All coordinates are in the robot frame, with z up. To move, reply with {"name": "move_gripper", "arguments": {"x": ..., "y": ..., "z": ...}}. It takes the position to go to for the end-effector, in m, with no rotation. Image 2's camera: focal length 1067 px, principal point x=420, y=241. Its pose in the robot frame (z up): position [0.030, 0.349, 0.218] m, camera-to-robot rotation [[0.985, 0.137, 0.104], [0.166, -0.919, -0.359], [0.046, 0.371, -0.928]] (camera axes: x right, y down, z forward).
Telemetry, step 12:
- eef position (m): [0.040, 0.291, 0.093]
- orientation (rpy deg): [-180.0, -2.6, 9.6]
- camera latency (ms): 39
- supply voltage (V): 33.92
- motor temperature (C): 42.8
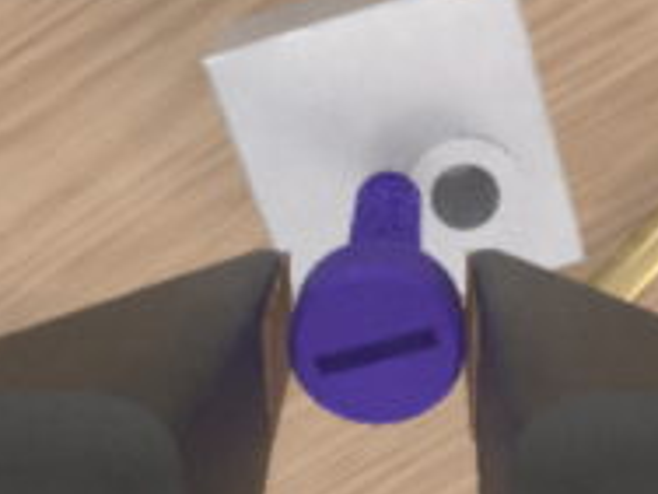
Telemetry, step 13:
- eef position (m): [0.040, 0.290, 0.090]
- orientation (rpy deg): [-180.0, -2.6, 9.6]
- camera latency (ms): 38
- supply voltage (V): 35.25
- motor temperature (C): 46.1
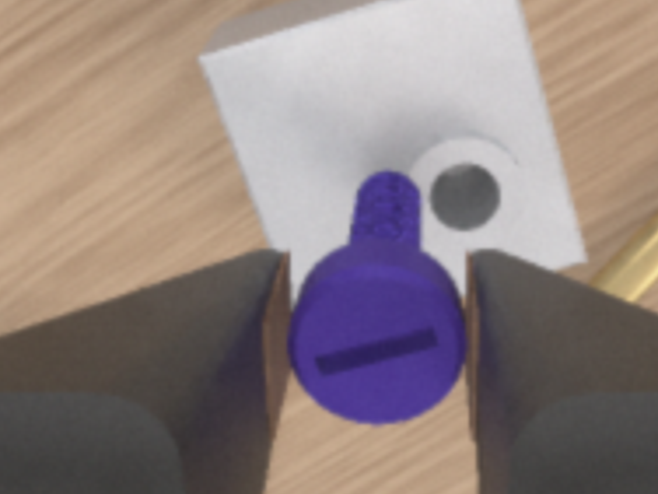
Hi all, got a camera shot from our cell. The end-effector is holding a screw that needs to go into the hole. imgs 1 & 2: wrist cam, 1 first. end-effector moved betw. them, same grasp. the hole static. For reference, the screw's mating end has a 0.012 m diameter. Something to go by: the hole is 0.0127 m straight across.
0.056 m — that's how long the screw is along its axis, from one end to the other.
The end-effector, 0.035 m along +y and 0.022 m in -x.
{"name": "move_gripper", "arguments": {"x": 0.018, "y": 0.325, "z": 0.090}}

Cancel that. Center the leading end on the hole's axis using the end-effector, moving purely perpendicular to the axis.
{"name": "move_gripper", "arguments": {"x": 0.053, "y": 0.292, "z": 0.090}}
